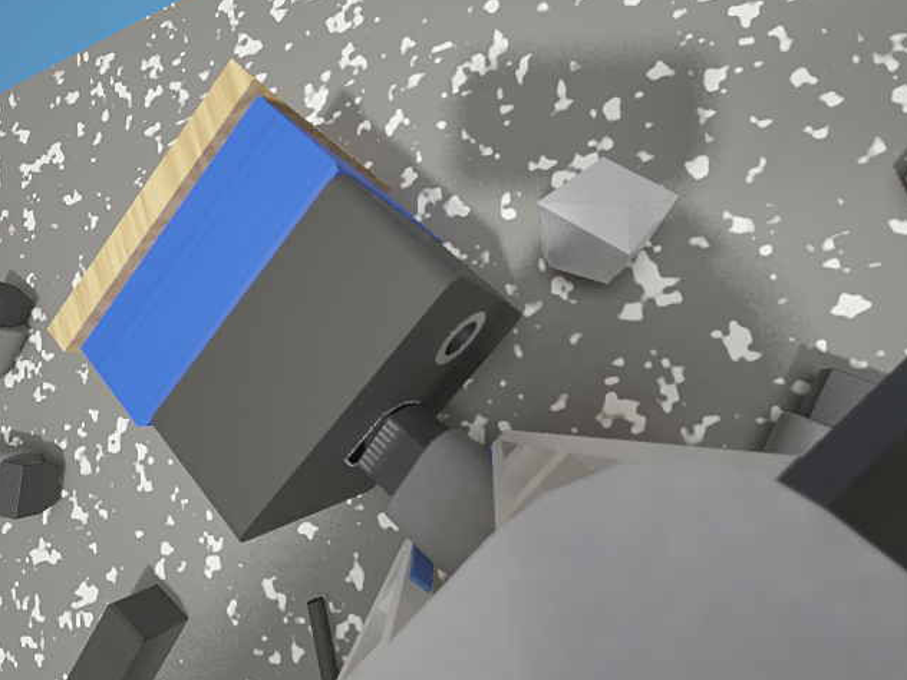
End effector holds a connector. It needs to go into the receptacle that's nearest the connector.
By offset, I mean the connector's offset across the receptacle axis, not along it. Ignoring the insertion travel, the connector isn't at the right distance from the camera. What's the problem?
It's too far from the camera.

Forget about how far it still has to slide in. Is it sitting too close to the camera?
No

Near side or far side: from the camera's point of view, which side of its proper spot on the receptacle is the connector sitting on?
Far side

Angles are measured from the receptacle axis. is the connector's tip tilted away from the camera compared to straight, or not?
yes

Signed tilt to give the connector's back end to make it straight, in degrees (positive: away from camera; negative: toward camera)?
+5°

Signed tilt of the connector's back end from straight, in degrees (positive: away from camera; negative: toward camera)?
-5°

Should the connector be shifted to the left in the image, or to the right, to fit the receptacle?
It should be shifted to the left.

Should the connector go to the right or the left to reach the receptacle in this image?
The left

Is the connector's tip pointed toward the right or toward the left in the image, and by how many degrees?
Toward the left, 4°

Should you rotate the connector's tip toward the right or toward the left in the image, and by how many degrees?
Toward the right, 4°

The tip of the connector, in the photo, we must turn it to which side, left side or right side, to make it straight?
right
